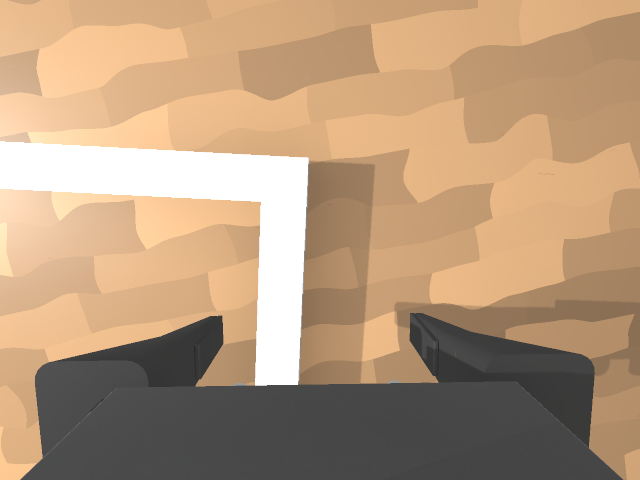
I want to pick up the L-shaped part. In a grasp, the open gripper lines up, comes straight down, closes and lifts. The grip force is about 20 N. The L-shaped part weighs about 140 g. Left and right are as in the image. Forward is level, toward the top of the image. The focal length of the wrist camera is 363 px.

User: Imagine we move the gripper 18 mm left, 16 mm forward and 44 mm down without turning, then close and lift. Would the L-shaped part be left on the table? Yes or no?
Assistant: No

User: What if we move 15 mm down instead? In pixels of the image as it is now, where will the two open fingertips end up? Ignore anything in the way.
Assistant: [232, 318] and [400, 315]

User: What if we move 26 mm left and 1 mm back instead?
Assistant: [159, 331] and [346, 328]
